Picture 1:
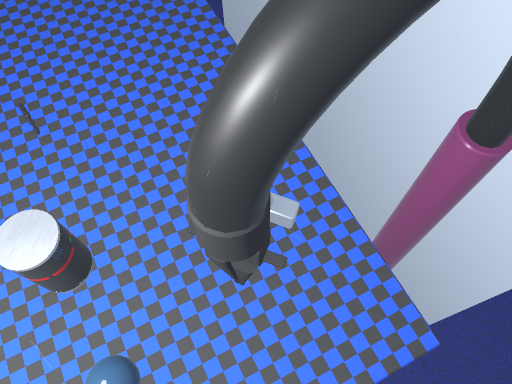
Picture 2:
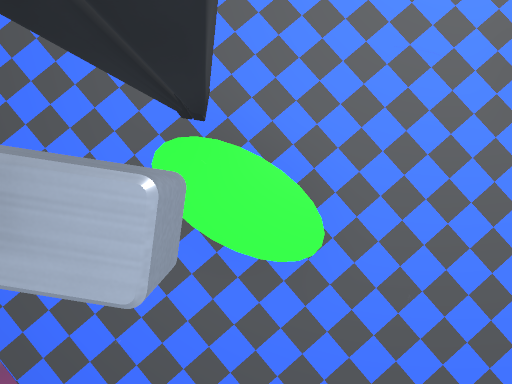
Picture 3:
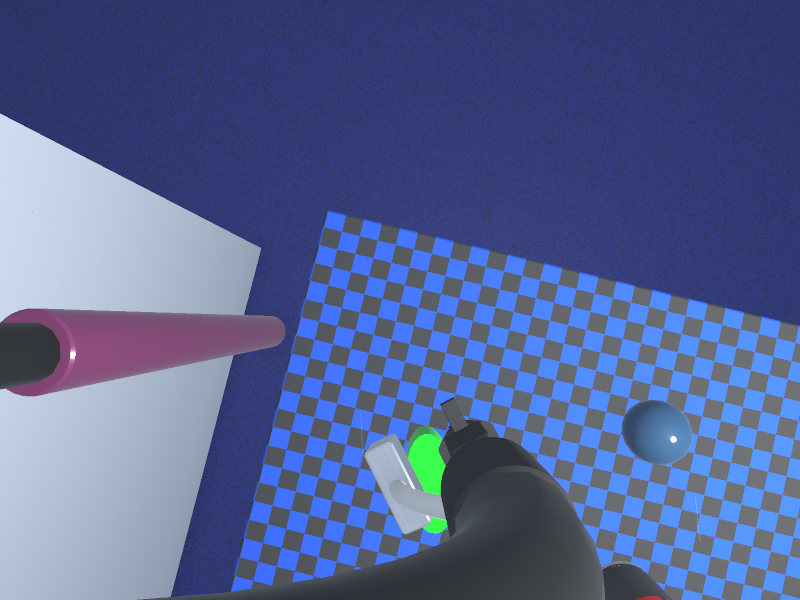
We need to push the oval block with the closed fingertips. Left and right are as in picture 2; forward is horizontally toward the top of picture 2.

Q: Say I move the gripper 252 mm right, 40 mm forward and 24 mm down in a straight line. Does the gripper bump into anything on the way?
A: Yes.
